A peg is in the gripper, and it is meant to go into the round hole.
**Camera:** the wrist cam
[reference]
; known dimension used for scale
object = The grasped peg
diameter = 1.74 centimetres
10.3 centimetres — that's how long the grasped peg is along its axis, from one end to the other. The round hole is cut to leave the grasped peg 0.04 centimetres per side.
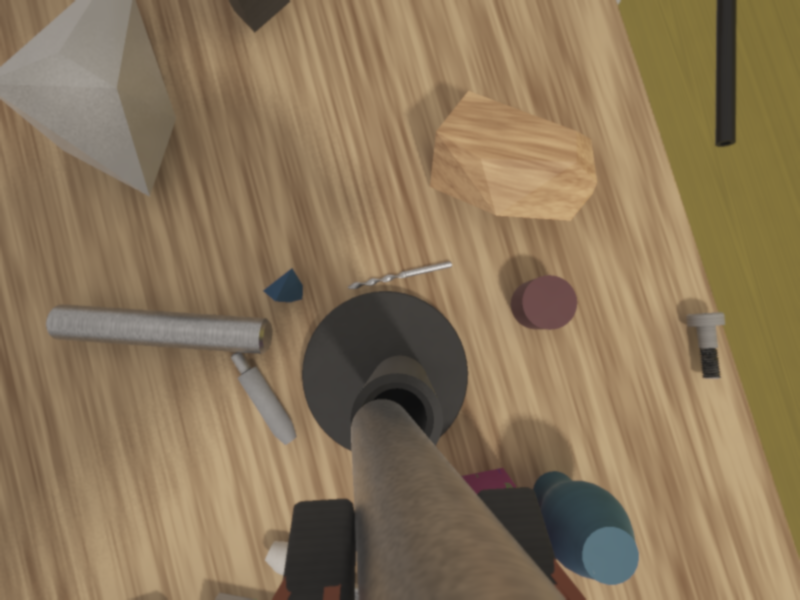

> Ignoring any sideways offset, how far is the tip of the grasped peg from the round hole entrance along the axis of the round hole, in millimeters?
Unclear from nearly end-on: about 0 to 8 mm. A side view would help.

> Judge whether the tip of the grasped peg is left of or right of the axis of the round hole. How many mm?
Left, 4.4 mm

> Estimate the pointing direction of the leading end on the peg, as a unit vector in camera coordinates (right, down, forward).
[-0.12, 0.09, 0.99]

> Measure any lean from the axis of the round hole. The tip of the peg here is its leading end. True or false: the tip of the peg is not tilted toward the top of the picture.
True

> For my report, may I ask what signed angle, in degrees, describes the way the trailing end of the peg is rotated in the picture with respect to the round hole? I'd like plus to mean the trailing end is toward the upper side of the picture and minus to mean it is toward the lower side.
+2°

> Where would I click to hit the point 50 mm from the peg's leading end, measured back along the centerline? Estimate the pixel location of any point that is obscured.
[402, 484]

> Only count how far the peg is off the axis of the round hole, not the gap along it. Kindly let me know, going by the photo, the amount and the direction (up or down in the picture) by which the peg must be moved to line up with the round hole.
Up, 1.8 mm

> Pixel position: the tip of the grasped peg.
[381, 429]

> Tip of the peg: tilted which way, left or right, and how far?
7° to the left

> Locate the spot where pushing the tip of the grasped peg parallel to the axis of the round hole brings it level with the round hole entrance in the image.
[381, 426]

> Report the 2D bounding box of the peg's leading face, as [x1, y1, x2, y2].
[356, 404, 405, 454]

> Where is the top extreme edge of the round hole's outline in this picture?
[396, 389]

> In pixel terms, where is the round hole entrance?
[396, 419]
